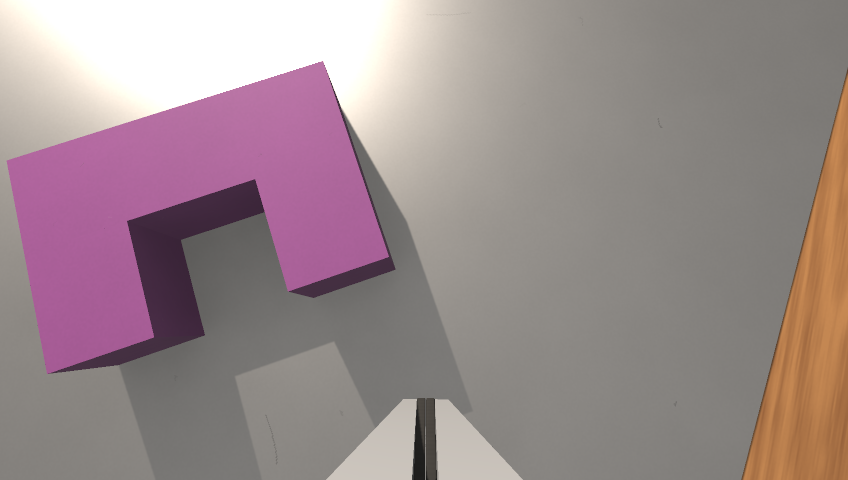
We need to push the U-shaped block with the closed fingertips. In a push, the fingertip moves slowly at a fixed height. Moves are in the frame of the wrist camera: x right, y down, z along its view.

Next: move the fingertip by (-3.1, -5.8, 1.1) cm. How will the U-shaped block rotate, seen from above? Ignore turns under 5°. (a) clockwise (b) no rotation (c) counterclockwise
c
